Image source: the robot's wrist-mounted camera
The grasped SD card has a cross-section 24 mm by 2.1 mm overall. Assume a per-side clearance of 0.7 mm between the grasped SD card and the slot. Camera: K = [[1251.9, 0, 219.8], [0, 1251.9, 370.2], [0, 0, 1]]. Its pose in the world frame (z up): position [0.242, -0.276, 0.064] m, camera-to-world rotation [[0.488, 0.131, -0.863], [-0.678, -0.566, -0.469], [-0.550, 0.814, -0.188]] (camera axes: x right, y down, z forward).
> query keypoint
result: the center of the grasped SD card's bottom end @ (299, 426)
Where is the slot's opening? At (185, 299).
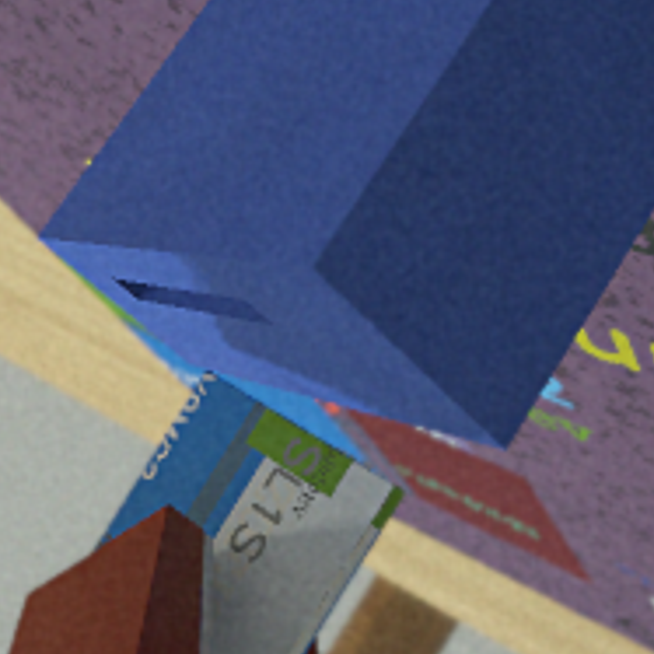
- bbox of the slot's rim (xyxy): [112, 278, 274, 325]
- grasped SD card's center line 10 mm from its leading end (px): (238, 524)
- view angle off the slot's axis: 77.4 degrees
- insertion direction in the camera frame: [0.55, -0.81, 0.19]
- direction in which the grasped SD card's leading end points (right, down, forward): [0.53, -0.85, 0.02]
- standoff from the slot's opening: 3.8 mm
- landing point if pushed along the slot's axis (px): (323, 390)
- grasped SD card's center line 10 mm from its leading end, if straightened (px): (236, 522)
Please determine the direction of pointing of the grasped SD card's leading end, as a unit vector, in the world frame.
[0.13, 0.11, -0.99]
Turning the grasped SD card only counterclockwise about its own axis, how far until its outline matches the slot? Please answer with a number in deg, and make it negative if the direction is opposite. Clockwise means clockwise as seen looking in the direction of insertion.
+18.9
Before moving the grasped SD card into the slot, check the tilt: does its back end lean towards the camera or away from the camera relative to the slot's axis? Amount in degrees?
9.8 degrees away
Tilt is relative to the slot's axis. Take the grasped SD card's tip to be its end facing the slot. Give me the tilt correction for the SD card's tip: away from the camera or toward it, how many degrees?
Away from the camera, 9.8°
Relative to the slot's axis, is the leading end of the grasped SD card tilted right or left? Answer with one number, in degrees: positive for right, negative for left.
-1.8
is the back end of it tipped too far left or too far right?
right
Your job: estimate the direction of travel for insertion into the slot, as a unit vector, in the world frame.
[0.00, 0.00, -1.00]
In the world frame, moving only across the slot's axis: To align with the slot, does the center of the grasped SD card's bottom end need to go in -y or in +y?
+y
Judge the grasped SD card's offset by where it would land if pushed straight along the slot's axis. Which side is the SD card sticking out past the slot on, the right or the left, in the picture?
right
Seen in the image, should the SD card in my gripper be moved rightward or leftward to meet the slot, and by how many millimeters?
Leftward, 14.4 mm
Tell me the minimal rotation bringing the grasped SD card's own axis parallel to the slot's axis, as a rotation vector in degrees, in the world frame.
[-6, 8, 0]
